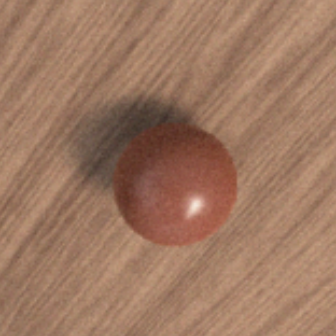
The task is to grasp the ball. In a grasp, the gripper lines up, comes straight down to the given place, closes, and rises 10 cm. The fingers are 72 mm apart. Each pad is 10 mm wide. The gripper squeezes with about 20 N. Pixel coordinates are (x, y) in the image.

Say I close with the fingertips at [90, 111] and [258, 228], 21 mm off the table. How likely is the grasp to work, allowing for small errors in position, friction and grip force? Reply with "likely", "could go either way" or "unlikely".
likely
